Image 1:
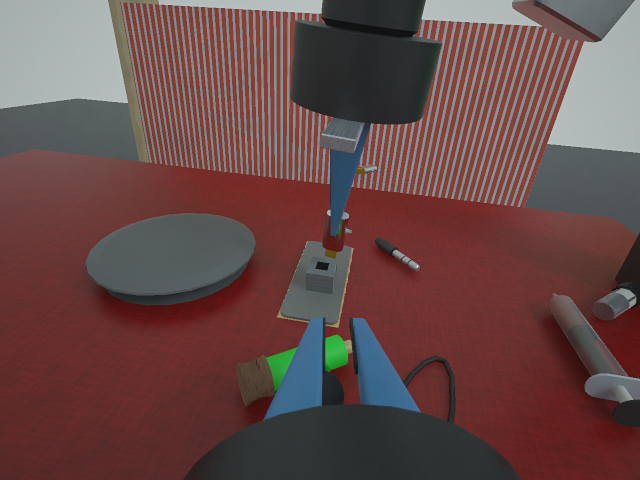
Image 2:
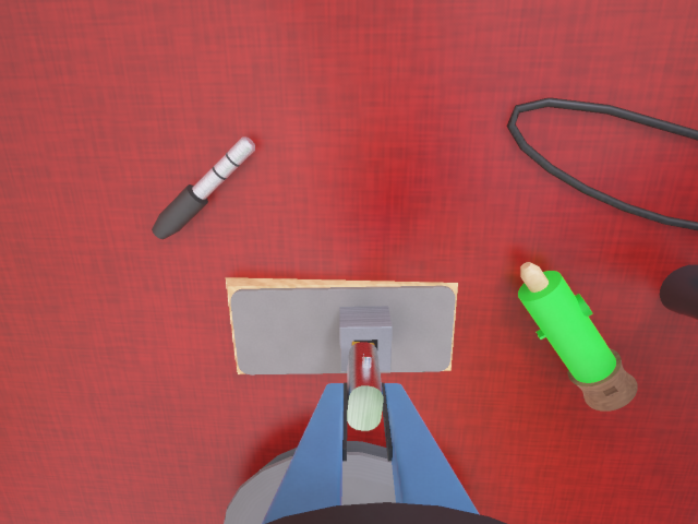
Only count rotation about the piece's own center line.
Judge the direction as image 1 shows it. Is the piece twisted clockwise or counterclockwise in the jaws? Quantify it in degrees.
Clockwise, 5.5 deg
